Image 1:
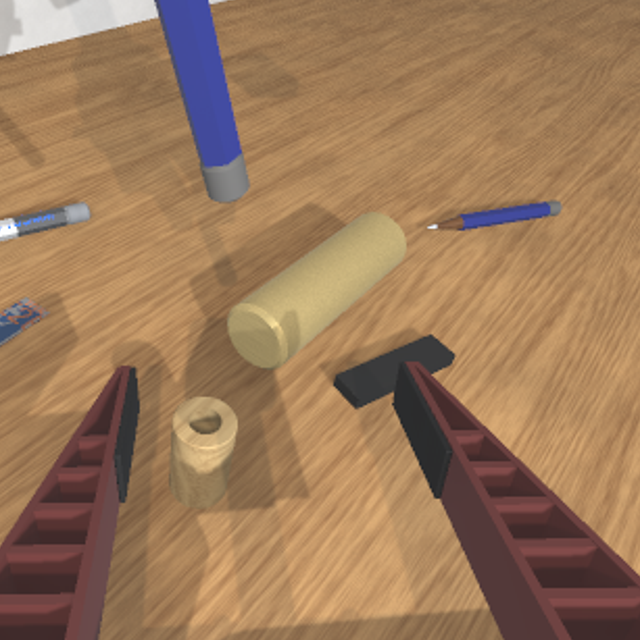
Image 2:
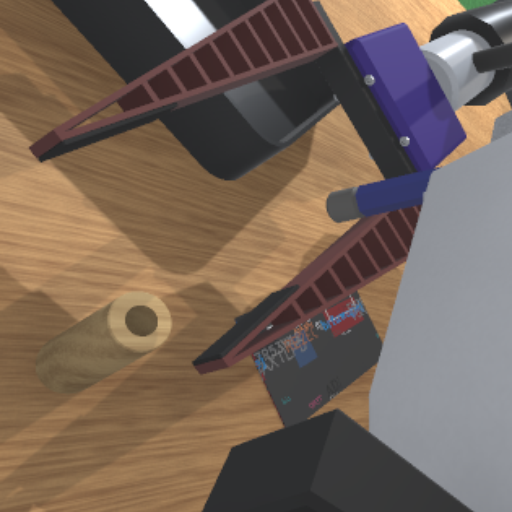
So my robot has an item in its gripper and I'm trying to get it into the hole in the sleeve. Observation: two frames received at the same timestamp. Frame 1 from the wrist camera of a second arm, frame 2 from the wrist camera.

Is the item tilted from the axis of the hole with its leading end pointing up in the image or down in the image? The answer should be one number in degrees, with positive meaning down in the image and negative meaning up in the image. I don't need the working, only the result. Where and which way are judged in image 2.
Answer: -17
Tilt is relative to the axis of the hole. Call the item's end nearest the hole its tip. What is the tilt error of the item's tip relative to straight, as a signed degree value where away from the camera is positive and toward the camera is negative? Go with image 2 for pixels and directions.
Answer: -6°
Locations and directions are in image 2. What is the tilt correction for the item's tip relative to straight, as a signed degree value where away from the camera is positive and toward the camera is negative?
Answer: +6°
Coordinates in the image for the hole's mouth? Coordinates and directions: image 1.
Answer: [205, 420]
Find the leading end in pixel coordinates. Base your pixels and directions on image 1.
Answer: [229, 192]
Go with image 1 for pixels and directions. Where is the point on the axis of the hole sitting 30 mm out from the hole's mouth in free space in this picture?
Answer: [213, 348]
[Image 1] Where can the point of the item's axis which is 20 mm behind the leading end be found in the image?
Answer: [206, 100]
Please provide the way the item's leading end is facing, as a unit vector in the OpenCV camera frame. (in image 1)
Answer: [0.24, 0.65, 0.72]
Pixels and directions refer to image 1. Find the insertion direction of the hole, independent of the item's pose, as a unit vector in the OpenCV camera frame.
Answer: [-0.06, 0.72, 0.69]
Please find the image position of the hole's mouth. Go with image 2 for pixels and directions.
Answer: [141, 320]
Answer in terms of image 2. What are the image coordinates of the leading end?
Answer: [332, 208]
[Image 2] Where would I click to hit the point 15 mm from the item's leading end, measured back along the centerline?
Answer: [384, 196]
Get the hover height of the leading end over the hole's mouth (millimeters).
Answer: 75.2
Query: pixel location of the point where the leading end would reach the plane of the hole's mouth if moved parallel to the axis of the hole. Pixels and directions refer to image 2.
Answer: [143, 320]
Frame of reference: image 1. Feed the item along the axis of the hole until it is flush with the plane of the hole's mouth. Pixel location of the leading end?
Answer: [204, 421]
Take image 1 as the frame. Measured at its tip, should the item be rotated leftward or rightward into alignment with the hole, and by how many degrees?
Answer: Leftward, 17°
